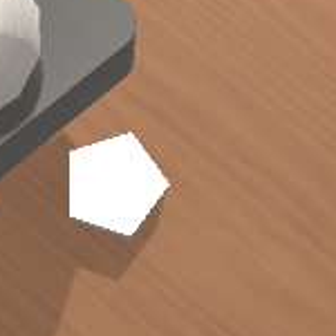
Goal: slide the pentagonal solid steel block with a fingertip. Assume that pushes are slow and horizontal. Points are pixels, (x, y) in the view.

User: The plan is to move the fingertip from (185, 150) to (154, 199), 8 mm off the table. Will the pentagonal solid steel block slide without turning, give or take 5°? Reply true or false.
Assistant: false
